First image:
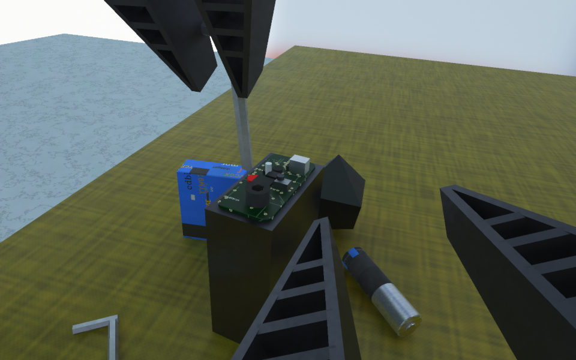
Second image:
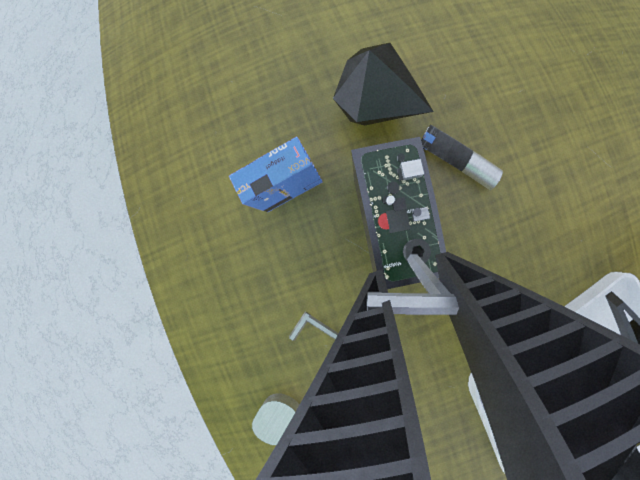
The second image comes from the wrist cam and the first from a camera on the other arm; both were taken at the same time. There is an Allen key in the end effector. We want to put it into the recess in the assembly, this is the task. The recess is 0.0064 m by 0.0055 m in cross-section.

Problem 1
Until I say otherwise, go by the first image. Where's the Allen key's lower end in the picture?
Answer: (247, 167)
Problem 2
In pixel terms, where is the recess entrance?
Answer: (257, 187)
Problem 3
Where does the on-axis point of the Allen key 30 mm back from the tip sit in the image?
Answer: (240, 108)
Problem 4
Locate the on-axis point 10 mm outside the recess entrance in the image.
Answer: (258, 169)
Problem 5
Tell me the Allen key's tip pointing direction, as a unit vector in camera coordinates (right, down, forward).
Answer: [0.03, 0.80, 0.60]
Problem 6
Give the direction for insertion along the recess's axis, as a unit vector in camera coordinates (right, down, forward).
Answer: [-0.06, 0.87, 0.50]
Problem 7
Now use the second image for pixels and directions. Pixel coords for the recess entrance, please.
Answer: (418, 252)
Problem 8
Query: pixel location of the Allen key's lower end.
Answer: (413, 259)
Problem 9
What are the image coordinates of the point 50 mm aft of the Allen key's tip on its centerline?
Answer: (438, 293)
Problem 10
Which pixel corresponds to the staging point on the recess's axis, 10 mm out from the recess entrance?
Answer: (421, 252)
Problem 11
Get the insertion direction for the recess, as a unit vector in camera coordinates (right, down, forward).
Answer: [0.11, 0.01, 0.99]
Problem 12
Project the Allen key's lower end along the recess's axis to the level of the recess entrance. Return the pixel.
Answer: (409, 258)
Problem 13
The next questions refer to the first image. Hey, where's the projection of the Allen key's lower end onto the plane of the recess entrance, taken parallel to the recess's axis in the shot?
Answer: (247, 187)
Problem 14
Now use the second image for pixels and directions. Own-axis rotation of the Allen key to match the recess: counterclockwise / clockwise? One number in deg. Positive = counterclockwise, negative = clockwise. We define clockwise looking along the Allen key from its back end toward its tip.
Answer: 13
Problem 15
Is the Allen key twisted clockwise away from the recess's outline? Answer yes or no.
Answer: Yes
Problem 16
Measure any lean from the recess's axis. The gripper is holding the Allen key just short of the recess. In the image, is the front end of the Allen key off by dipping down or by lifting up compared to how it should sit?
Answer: up
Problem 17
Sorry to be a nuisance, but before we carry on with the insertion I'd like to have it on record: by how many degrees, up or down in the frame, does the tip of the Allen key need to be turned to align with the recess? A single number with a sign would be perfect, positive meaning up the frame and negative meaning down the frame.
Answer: -9°
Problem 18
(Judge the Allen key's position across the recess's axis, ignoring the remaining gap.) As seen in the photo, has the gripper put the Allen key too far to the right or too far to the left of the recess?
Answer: It has put it too far to the left.
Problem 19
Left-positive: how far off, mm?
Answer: 4 mm
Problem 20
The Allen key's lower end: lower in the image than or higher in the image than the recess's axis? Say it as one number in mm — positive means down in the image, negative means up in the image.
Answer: 3
